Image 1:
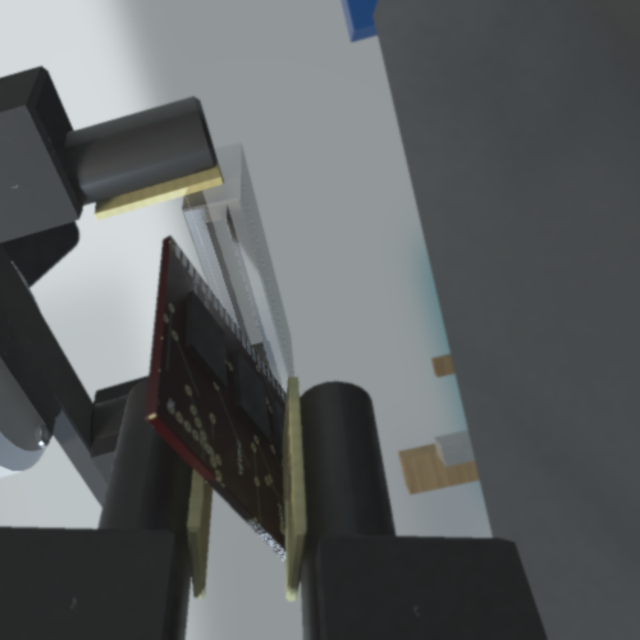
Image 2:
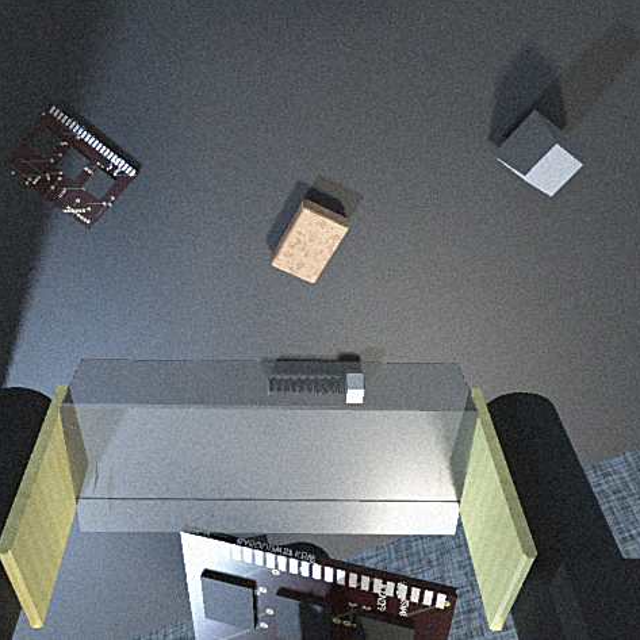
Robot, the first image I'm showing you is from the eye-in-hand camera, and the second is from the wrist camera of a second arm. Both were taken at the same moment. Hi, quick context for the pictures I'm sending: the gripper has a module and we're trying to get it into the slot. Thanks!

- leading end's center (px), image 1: (235, 330)
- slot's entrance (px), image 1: (246, 320)
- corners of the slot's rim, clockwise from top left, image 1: (205, 223), (226, 218), (279, 396), (262, 399)
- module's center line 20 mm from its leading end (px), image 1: (241, 410)
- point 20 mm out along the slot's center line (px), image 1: (246, 392)
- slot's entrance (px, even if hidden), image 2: (268, 506)
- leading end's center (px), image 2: (313, 557)
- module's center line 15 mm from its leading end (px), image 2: (311, 610)
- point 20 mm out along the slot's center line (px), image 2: (267, 590)
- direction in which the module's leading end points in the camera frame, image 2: [-0.01, -0.86, -0.52]
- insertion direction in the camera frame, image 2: [0.02, -0.89, -0.46]
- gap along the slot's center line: 11.4 mm
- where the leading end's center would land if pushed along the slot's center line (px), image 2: (316, 508)
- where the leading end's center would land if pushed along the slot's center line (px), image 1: (236, 292)

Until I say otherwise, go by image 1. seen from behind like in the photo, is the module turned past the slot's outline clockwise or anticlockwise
anticlockwise

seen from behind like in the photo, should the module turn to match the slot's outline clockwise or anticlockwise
clockwise

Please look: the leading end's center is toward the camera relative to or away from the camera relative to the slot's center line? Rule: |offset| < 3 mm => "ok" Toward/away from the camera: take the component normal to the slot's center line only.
toward

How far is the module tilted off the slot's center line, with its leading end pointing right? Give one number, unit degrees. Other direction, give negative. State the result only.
-3

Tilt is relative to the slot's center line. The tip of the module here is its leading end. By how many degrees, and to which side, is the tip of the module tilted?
3° to the left

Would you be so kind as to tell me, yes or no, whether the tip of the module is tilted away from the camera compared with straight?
Yes

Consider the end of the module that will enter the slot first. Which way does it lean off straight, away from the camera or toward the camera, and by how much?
Away from the camera, 2°

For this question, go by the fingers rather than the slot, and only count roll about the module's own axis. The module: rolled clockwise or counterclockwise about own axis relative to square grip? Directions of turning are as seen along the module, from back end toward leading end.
counterclockwise
